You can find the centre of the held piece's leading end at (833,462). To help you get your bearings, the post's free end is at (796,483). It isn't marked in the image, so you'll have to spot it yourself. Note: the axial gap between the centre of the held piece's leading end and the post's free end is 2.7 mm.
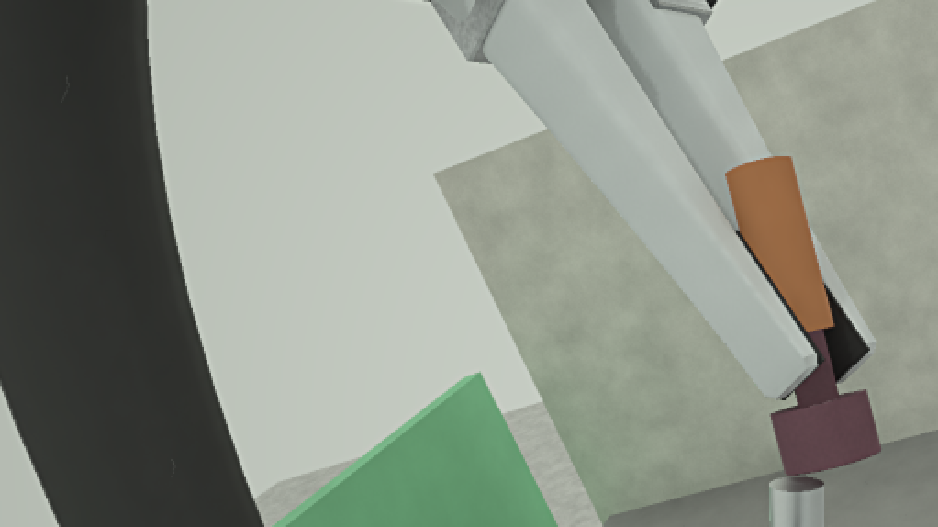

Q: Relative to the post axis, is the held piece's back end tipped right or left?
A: Left

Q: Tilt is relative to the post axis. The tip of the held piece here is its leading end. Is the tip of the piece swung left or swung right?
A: It's swung right.

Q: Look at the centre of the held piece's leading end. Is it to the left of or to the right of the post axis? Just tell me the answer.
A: Right

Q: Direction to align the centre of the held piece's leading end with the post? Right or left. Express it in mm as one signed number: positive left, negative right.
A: +7

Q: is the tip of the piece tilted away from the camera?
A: no

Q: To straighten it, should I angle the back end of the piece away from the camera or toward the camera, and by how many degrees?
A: Toward the camera, 9 degrees

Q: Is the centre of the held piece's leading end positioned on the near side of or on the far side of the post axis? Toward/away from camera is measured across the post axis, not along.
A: Far side
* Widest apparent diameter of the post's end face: 55 px
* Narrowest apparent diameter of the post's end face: 15 px
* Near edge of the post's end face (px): (796,491)
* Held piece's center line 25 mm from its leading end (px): (801,336)
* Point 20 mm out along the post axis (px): (795,379)
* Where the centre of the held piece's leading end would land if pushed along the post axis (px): (833,476)
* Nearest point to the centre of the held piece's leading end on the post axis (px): (796,469)
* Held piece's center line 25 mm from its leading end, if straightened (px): (833,333)
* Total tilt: 16 degrees
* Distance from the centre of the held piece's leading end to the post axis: 9 mm
